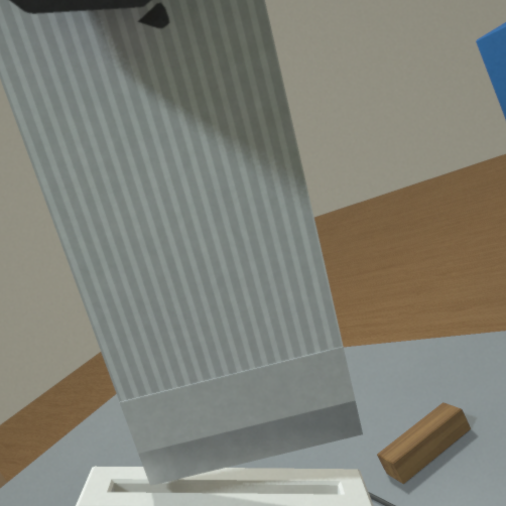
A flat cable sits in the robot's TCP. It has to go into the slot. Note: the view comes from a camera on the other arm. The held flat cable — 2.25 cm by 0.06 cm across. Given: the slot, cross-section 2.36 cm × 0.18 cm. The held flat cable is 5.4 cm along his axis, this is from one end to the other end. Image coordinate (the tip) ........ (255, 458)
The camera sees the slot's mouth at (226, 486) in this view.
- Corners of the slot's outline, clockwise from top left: (113, 480), (338, 482), (341, 492), (110, 490)
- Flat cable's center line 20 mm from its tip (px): (201, 278)
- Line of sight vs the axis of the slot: 56 deg
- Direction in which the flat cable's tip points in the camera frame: [0.25, 0.92, 0.30]
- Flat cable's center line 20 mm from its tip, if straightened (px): (261, 268)
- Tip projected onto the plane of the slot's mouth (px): (254, 486)

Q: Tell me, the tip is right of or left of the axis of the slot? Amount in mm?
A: 3 mm right

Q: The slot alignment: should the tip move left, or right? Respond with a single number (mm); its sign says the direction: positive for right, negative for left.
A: -3

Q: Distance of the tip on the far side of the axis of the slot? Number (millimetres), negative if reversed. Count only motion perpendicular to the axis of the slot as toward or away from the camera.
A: 0

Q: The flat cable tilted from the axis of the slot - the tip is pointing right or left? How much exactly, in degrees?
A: 16 deg right

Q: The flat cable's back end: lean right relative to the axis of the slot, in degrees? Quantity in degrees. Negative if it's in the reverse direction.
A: -16

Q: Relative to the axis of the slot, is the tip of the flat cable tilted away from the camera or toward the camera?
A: Away
